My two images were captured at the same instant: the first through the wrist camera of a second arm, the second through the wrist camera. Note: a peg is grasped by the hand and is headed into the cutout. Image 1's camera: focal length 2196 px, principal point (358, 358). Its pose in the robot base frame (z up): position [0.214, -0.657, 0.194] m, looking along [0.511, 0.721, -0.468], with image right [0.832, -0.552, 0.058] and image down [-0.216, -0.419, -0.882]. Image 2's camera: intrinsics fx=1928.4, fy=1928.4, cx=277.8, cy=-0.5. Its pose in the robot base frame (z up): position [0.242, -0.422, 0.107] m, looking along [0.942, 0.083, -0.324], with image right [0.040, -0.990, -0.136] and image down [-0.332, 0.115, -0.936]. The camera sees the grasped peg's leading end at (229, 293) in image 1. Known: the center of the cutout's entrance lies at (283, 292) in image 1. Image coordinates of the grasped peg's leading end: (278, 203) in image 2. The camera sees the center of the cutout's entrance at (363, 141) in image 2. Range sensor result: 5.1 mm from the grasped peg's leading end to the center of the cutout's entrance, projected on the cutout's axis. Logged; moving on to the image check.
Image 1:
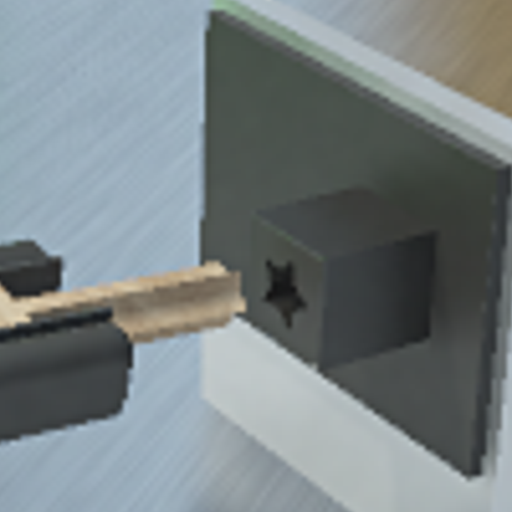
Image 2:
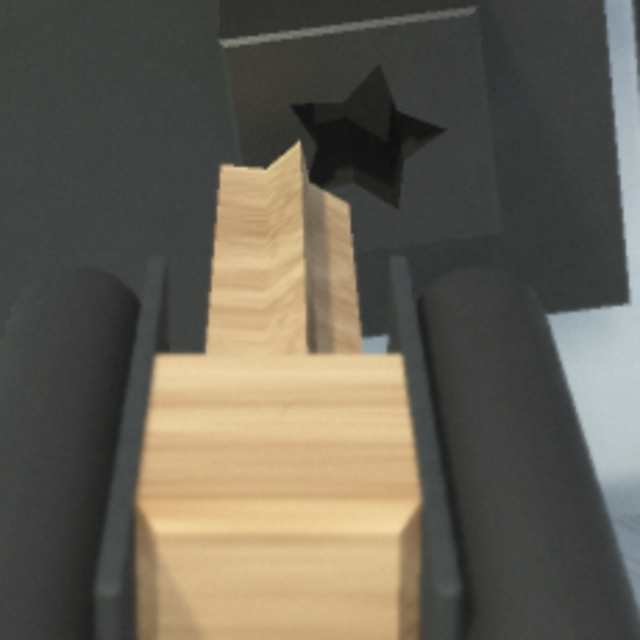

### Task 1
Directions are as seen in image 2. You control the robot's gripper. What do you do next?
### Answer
Tilt the peg's rear end 3° to the far side, pivoting on its tip. Turn it 8° counterclockwise, as seen from its rear end. Shift the peg 6 mm right and 2 mm to the near side. Then guide it straight in.
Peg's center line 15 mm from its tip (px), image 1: (142, 310)
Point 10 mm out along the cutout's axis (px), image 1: (226, 307)
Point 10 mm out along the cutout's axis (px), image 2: (371, 198)
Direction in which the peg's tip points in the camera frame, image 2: [0.00, -0.27, 0.96]
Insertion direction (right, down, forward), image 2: [-0.01, -0.33, 0.95]
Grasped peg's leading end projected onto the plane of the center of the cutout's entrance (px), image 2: (277, 174)
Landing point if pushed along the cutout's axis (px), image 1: (257, 285)
